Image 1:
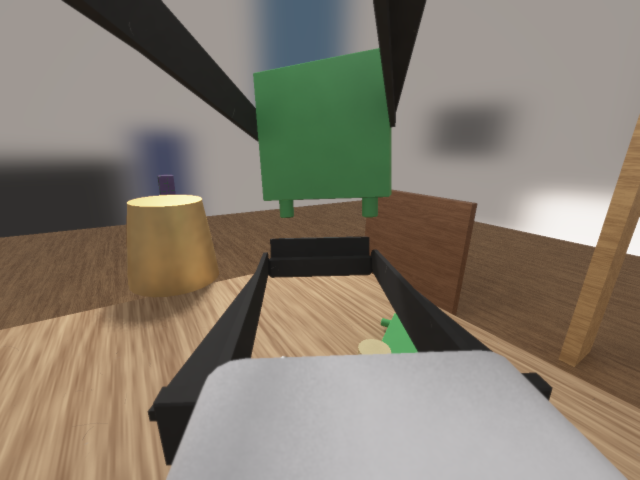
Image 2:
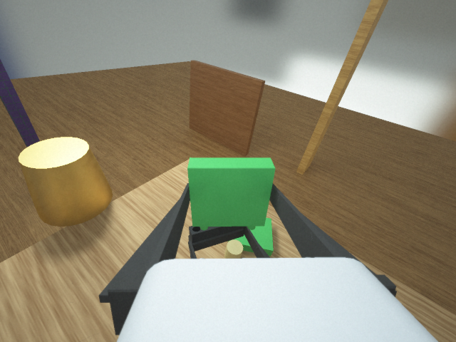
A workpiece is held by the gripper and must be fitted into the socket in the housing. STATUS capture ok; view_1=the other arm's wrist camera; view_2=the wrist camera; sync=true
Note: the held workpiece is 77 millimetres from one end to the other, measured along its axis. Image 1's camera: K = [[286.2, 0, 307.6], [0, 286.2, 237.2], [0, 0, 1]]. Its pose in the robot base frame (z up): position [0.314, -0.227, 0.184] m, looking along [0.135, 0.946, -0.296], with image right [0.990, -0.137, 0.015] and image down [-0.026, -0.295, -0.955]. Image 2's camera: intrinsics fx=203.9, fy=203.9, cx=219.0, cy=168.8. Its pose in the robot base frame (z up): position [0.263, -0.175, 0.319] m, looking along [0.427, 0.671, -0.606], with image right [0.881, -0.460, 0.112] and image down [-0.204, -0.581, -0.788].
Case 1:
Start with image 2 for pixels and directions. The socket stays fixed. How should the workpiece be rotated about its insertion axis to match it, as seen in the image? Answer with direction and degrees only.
counterclockwise 21.2 degrees
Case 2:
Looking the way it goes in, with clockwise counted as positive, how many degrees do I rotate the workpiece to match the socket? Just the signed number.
-21.2
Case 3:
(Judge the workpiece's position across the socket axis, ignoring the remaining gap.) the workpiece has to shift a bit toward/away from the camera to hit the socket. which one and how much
away, 21.8 mm
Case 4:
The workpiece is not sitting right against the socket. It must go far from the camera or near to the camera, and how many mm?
Far from the camera, by 21.8 mm.
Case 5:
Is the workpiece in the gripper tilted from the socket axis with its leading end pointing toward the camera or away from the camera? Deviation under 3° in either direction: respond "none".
Away
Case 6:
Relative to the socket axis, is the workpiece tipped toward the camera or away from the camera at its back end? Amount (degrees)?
Toward, 9.0°
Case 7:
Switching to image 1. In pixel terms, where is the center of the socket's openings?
(319,237)
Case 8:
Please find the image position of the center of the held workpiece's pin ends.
(326,216)
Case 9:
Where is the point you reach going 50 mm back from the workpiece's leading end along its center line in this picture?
(322,122)
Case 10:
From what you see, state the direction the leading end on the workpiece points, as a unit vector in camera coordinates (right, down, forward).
[0.05, 0.98, 0.19]
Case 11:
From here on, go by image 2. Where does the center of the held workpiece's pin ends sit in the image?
(227,227)
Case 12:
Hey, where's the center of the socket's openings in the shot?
(216,223)
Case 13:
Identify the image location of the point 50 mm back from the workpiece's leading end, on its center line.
(229,188)
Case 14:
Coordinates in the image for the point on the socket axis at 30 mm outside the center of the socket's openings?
(216,201)
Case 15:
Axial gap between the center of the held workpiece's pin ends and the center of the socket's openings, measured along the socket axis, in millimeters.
12.5 mm
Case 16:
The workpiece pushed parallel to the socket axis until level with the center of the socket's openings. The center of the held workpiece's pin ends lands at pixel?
(227,236)
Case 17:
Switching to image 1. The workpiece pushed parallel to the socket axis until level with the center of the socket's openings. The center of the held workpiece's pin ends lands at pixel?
(327,239)
